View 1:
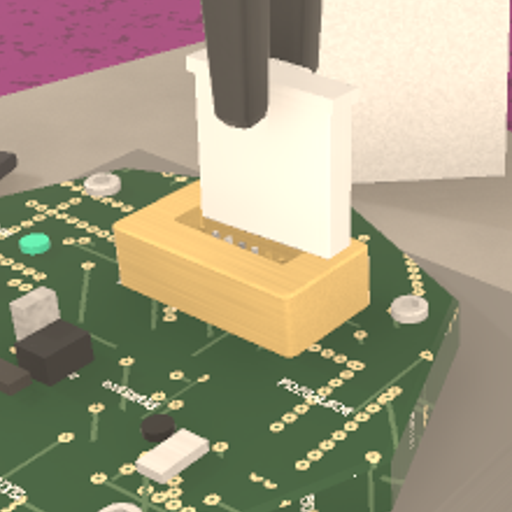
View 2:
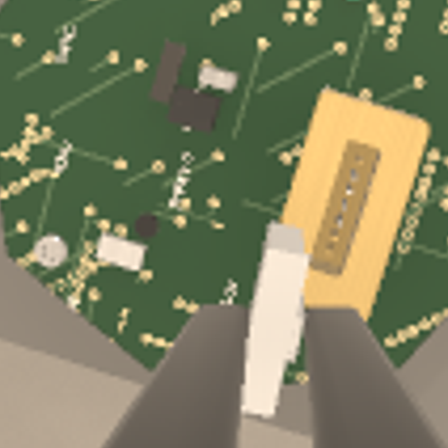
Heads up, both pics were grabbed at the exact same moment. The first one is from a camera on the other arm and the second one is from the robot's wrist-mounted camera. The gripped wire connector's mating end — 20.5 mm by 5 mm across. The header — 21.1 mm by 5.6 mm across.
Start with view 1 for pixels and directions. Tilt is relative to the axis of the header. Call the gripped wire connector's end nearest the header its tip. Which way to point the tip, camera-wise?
Away from the camera.

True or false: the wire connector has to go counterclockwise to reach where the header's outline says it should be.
False.

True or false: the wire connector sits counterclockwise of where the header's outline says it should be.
True.

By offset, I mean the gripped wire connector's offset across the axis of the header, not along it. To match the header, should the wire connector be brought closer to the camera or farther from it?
Farther

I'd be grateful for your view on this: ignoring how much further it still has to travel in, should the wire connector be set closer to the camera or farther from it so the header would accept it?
farther

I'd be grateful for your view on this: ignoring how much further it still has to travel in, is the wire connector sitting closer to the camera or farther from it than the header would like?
closer

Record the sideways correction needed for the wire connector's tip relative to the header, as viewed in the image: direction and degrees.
Right, 3°

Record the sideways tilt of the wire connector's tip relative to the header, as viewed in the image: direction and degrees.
Left, 3°

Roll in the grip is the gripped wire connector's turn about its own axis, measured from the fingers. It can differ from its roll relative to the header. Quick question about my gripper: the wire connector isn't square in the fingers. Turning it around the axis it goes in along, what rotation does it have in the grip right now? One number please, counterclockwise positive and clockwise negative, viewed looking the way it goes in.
-12°

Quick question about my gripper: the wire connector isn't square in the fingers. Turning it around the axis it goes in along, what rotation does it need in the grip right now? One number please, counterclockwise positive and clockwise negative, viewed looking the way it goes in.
12°

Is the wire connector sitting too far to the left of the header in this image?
No

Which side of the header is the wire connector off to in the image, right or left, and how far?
Right, 4.7 mm
